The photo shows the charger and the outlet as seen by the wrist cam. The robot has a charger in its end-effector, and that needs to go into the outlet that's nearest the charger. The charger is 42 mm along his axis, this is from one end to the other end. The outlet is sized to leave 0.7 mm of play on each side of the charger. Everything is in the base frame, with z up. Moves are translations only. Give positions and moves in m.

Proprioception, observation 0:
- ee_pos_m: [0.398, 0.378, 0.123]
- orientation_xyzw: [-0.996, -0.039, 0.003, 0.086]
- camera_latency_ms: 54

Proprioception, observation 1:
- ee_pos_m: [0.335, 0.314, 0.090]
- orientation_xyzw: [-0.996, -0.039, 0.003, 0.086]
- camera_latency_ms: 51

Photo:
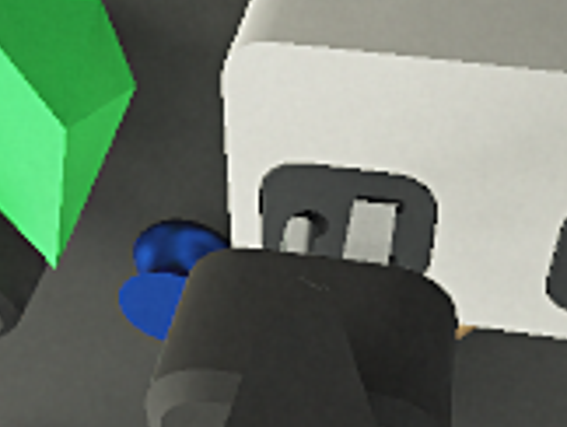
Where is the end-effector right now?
[0.335, 0.314, 0.090]

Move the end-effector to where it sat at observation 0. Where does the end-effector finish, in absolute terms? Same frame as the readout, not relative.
[0.398, 0.378, 0.123]

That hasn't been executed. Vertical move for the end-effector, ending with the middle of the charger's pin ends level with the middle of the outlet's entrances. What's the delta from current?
[0.000, 0.000, -0.007]

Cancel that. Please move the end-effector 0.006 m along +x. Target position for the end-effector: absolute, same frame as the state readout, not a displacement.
[0.341, 0.314, 0.090]
